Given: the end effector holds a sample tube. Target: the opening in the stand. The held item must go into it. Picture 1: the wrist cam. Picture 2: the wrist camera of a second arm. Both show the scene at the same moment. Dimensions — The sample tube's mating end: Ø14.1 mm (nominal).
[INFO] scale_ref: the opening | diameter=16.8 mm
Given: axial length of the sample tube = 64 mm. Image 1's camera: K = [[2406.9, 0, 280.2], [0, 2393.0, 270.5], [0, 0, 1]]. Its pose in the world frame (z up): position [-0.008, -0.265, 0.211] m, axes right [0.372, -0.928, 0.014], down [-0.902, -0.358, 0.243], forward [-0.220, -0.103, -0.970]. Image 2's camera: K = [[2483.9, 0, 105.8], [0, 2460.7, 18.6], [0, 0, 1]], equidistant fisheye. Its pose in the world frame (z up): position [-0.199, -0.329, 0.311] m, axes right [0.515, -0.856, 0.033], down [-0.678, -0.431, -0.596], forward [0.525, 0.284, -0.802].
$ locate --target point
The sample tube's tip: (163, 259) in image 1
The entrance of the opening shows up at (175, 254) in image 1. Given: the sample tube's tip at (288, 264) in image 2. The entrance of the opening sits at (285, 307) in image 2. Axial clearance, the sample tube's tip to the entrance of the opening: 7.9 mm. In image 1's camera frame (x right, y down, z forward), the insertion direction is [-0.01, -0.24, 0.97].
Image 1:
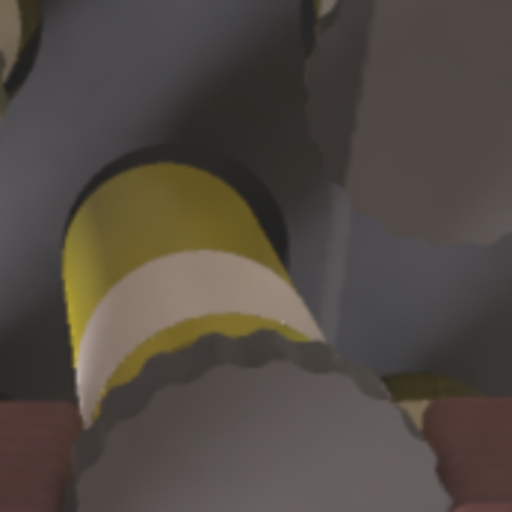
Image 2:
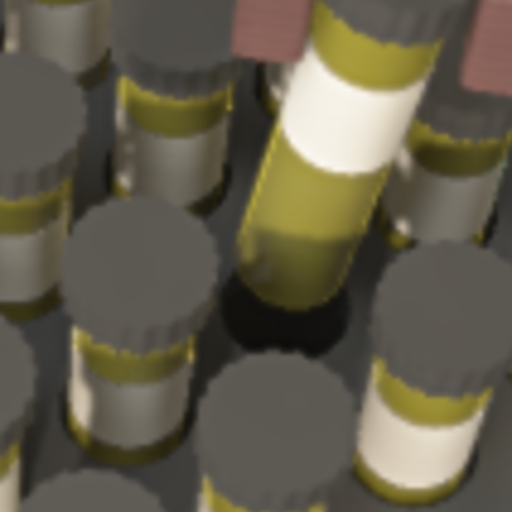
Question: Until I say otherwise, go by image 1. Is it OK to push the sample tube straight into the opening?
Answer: Not yet. Swing the sample tube's rear end 6° to the left, pivoting on its tip. Shift the sample tube 2 mm toward the bottom of the picture. Then slide it straight in.
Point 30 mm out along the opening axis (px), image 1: (161, 368)
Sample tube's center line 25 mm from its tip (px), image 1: (191, 344)
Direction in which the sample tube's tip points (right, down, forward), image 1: [-0.12, -0.21, 0.97]
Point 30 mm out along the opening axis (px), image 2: (309, 180)
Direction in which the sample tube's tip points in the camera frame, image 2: [-0.14, 0.60, 0.79]
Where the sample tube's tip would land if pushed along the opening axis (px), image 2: (282, 296)
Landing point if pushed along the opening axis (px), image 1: (167, 234)
